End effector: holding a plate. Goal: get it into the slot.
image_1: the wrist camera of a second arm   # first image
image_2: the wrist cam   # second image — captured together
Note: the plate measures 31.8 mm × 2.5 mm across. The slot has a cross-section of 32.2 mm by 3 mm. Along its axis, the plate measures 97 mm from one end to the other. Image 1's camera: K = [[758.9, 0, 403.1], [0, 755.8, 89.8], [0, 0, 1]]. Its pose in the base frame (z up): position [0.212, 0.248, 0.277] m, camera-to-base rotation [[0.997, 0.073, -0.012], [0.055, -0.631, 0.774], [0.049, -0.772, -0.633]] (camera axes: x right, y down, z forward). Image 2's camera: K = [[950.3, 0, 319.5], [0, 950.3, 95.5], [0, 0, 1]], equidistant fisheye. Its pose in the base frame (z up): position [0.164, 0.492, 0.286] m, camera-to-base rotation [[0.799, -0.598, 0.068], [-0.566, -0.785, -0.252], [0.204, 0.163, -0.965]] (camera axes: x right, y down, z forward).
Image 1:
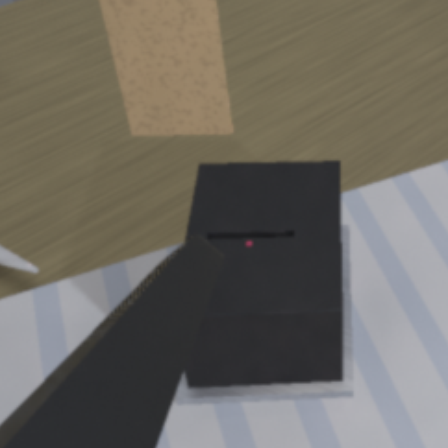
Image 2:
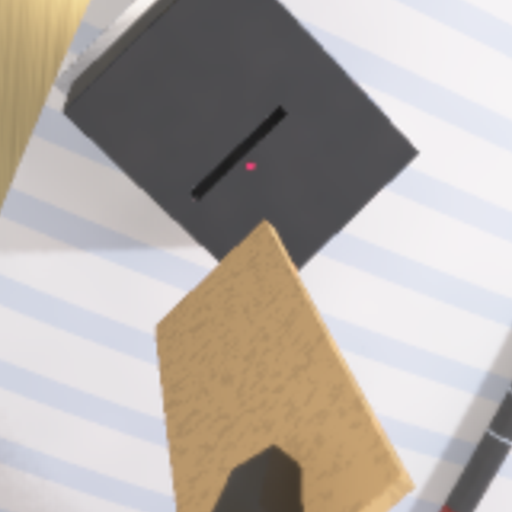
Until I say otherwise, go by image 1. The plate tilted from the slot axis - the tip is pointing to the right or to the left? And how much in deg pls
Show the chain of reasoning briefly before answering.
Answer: Tip at (182, 132)
30 mm back along its center line: (169, 60)
If it were straight, that would be at (169, 60)
The difference has a component of 0.0 px to the right
At about 3.44 px/mm, that's 0.0 / 3.44 = 0.0 mm
Its rear end leans asin(0.0 / 30) = 0° that way
So: 0 degrees
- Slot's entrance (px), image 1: (250, 234)
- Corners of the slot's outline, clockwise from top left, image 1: (207, 232), (293, 230), (293, 236), (206, 238)
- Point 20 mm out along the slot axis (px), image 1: (245, 198)
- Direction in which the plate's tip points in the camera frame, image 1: [-0.05, 0.77, 0.63]
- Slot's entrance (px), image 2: (238, 153)
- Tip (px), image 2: (213, 277)
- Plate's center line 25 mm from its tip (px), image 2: (227, 325)
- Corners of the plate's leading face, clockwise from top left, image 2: (154, 325), (264, 218), (273, 227), (163, 333)
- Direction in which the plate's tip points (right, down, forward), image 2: [-0.20, -0.16, 0.97]
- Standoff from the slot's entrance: 53.8 mm
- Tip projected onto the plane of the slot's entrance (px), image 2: (192, 204)
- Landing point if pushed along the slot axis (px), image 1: (202, 238)
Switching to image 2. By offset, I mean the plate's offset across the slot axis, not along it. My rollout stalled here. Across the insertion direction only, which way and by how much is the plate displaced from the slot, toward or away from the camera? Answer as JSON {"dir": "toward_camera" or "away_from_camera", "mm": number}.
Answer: {"dir": "away_from_camera", "mm": 8.1}
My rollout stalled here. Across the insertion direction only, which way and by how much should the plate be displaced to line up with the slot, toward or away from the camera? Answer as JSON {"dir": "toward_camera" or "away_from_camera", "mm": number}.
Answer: {"dir": "toward_camera", "mm": 8.1}
